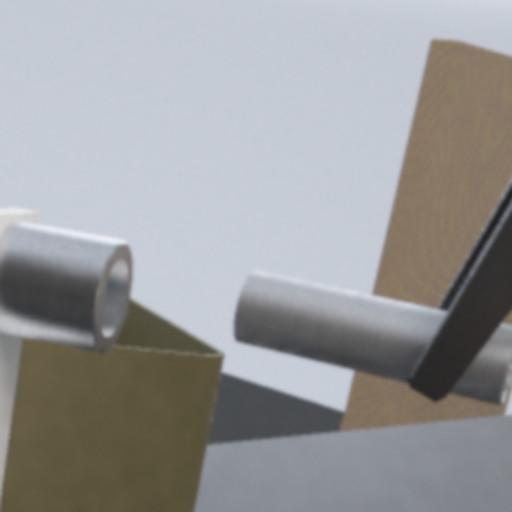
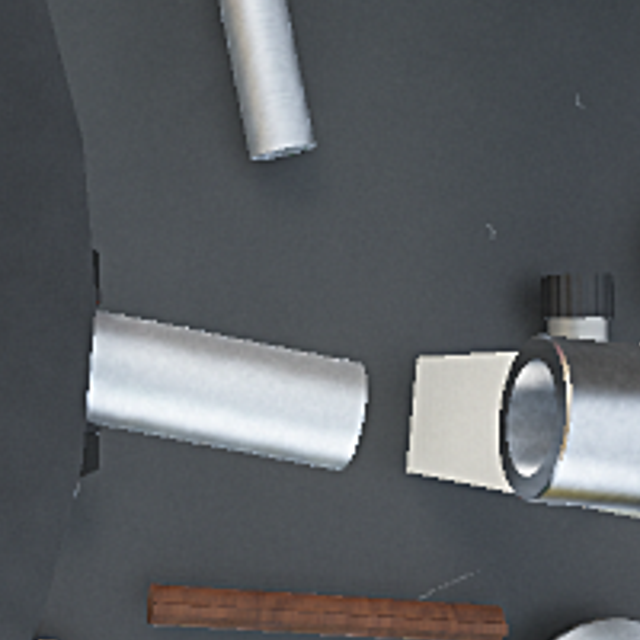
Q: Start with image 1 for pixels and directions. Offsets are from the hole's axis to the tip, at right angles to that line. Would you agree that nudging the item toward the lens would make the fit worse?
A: No

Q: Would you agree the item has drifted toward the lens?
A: No

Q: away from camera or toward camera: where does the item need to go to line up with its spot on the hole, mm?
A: toward camera, 1.9 mm

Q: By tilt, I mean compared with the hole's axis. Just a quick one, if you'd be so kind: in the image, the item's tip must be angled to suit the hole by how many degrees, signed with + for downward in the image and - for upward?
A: +2°

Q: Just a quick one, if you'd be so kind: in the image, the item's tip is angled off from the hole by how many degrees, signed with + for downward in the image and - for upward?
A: -2°

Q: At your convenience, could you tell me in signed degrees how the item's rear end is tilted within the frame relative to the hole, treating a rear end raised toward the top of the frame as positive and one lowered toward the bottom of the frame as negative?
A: -2°

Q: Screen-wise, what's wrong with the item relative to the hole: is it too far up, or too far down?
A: It's too far up on the screen.

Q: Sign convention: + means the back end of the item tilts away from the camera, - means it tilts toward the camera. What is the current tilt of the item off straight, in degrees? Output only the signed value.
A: -5

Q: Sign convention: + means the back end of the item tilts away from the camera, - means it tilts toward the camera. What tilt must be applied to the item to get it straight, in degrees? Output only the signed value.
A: +5

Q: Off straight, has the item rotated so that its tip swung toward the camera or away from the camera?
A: Away from the camera
